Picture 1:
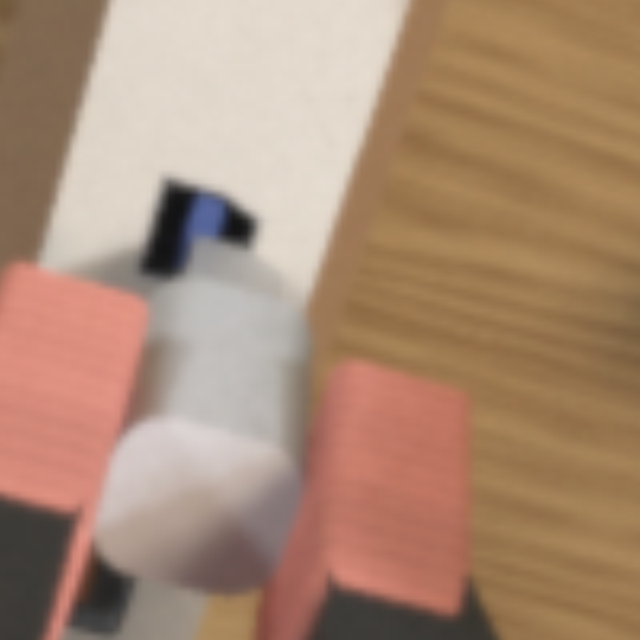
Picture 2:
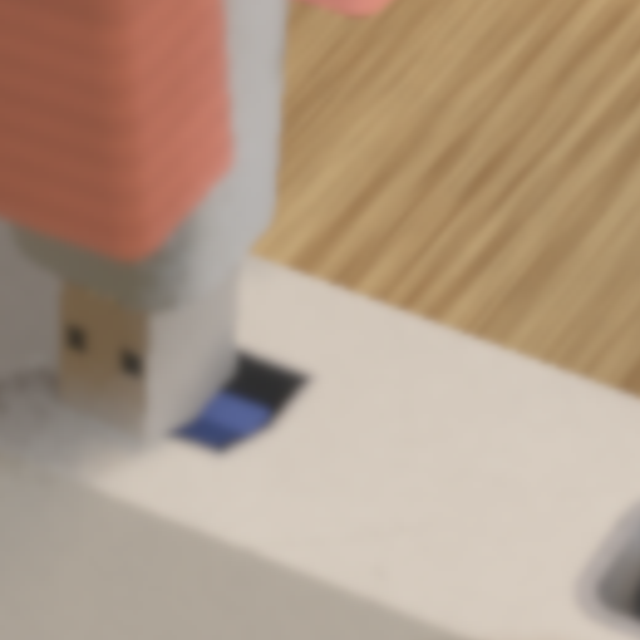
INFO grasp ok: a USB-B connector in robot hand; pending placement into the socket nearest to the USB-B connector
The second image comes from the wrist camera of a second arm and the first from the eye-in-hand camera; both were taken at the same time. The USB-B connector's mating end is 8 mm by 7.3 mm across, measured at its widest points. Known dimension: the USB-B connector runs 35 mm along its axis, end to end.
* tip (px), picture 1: (227, 292)
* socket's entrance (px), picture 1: (200, 239)
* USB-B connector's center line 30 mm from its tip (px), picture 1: (202, 475)
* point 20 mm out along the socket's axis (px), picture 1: (173, 363)
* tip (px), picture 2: (137, 385)
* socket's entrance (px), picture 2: (210, 394)
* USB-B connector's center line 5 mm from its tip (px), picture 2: (139, 320)
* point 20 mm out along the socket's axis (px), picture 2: (205, 114)
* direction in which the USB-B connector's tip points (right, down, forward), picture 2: [-0.09, 0.78, 0.62]
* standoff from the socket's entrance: 1.9 mm
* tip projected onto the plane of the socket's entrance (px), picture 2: (138, 411)
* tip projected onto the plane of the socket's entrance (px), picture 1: (229, 281)

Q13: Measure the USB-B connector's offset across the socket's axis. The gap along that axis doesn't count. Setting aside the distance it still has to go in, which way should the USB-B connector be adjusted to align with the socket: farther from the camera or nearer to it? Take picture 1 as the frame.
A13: Nearer

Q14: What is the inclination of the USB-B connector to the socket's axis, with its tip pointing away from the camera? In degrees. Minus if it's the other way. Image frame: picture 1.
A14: 4

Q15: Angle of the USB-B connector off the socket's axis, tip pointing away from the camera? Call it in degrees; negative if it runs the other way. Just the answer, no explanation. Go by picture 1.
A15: 4

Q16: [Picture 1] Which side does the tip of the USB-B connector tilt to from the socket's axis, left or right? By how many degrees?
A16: left, 1°

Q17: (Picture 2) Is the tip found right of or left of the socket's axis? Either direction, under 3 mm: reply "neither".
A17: left

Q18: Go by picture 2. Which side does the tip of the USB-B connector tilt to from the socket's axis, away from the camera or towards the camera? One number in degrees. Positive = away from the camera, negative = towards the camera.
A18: 3
